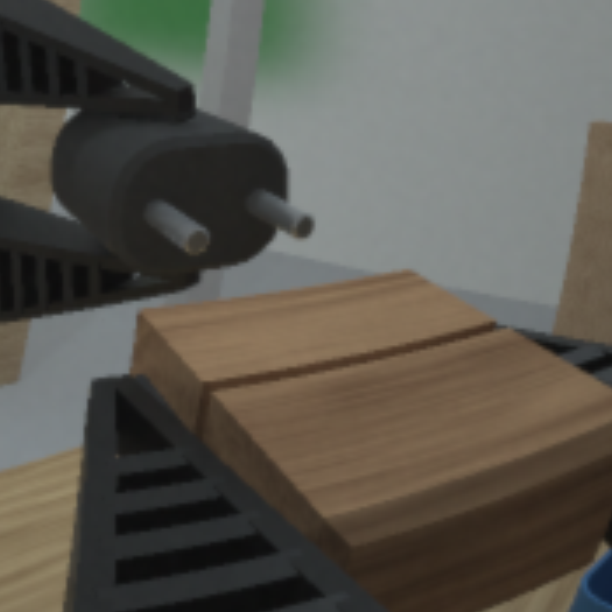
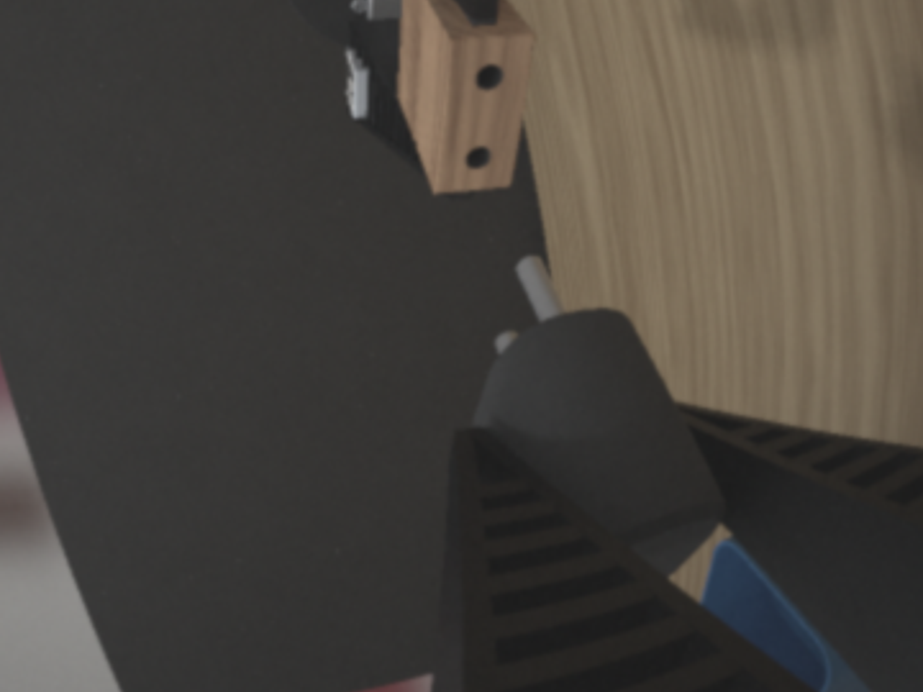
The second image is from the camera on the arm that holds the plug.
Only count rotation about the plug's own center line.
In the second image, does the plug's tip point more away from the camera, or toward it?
Away
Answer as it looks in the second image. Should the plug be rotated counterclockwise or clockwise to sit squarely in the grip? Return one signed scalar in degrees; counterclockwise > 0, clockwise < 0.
-7
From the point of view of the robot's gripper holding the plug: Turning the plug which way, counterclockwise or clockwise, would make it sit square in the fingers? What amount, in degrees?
7° clockwise
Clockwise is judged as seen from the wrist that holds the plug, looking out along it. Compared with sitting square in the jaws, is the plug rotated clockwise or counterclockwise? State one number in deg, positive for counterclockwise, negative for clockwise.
7
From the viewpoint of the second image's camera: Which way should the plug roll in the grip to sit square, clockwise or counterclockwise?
Clockwise
